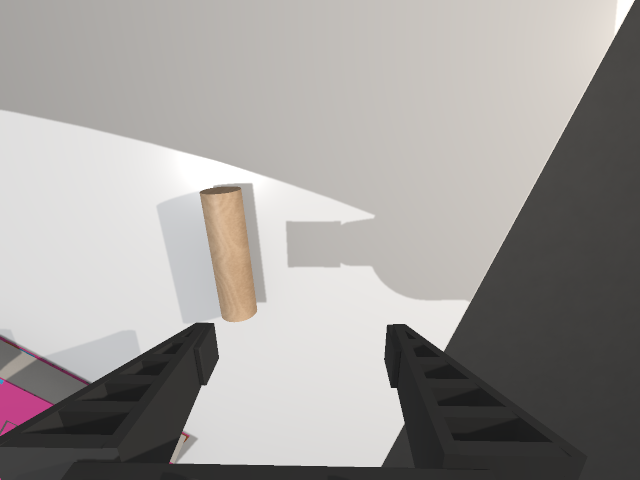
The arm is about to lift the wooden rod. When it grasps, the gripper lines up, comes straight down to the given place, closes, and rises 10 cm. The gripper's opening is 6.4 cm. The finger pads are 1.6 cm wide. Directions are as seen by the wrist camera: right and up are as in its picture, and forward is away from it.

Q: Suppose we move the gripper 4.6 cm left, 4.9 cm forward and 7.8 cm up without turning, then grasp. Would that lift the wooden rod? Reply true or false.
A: false
